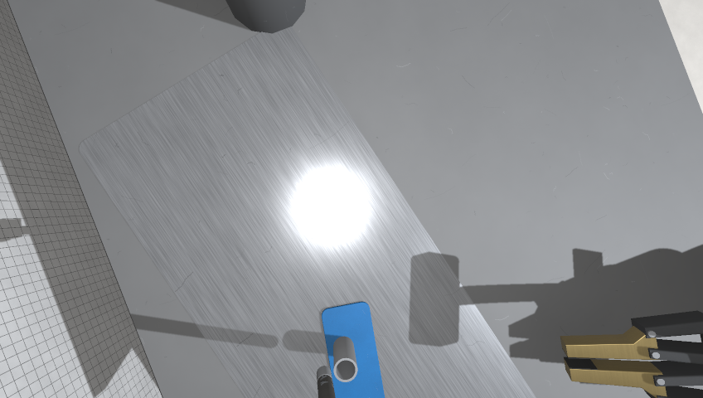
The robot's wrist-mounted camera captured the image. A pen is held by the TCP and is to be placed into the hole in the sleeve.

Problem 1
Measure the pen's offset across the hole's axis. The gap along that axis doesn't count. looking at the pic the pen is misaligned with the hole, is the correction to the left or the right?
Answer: to the right
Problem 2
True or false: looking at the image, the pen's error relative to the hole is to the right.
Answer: False
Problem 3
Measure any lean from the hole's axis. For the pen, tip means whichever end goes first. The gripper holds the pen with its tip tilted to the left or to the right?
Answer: The tip is tilted to the left.
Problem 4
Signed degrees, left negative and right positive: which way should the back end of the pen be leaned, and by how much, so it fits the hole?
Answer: -4.6°
